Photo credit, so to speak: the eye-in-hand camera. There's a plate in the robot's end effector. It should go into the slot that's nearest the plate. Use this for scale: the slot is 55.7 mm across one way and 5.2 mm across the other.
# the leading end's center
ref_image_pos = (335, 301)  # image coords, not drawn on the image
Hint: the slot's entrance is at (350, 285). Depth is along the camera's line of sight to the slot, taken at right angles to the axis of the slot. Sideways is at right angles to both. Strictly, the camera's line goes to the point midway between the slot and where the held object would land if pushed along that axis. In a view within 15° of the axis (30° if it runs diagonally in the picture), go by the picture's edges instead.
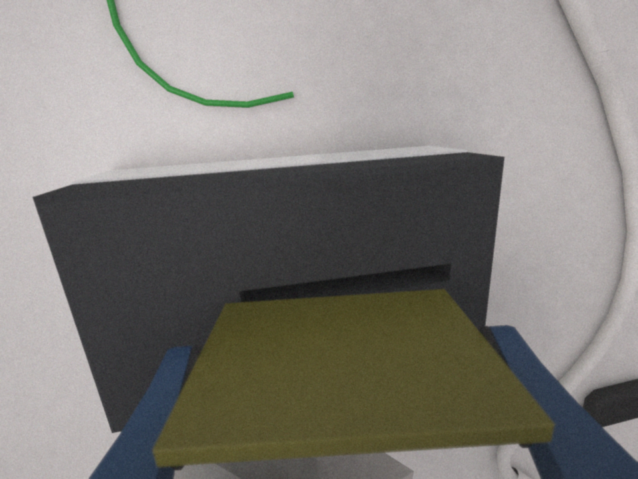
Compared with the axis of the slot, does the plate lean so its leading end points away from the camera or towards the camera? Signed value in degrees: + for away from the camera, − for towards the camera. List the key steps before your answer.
Leading end at (335, 301)
30 mm back along its center line: (346, 390)
If it were straight, that would be at (374, 389)
The difference has a component of 10.4 px towards the camera
At about 4.77 px/mm, that's 10.4 / 4.77 = 2.2 mm
Its rear end leans asin(2.2 / 30) = 4° that way, so its leading end points away from the camera
=> 4

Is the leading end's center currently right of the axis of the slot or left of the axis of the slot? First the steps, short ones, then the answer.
Leading end at (335, 301), slot at (350, 285)
Gap along the axis ≈ 4.3 mm
Pushed straight in, it lands at (331, 293)
Its miss has a component of 20.1 px left
Scale that way ≈ 3.88 px/mm
Offset = 20.1 / 3.88 = 5.2 mm
=> Left

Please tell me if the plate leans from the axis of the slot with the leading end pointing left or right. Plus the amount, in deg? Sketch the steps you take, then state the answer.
Leading end at (335, 301)
30 mm back along its center line: (346, 390)
If it were straight, that would be at (374, 389)
The difference has a component of 25.7 px left
At about 6.14 px/mm, that's 25.7 / 6.14 = 4.2 mm
Its rear end leans asin(4.2 / 30) = 8° that way, so its leading end points right
=> Right, 8 deg
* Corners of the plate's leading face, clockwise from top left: (225, 303), (444, 288), (443, 299), (227, 314)
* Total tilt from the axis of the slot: 9 deg
